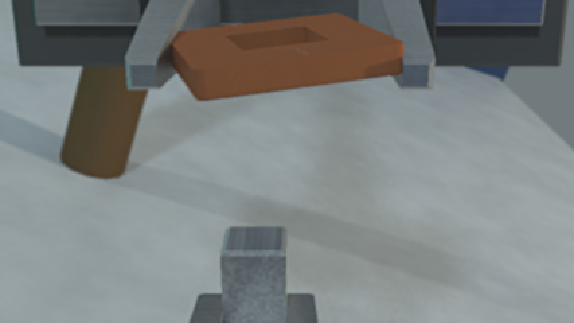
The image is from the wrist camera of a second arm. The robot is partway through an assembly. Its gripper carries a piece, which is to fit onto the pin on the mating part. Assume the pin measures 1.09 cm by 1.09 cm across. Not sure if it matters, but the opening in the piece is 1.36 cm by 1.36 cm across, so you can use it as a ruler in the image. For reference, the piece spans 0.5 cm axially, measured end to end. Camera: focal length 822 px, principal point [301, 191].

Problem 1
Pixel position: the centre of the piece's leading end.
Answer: [277, 66]

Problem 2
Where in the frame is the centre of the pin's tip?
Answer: [254, 238]

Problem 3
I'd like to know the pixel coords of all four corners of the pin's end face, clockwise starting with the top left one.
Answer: [229, 227], [282, 227], [281, 250], [225, 250]

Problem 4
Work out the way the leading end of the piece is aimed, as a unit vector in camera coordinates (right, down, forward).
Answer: [0.06, 0.93, 0.37]

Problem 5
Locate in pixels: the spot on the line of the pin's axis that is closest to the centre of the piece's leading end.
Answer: [251, 67]

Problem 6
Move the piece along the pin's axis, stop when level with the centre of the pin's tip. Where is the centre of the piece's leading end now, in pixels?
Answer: [279, 235]

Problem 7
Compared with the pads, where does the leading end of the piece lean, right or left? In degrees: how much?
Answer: 4° right

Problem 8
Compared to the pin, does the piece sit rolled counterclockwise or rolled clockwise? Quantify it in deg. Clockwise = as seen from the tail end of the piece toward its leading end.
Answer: 16° counterclockwise

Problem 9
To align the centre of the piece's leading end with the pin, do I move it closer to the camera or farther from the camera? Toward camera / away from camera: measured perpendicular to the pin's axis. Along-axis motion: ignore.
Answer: closer

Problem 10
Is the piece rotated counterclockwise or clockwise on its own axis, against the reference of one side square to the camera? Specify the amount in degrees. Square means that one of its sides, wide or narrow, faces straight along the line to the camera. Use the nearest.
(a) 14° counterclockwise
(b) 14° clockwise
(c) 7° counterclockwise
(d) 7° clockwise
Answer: a

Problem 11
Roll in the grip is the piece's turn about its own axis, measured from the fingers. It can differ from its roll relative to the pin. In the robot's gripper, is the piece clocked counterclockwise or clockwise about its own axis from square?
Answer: counterclockwise
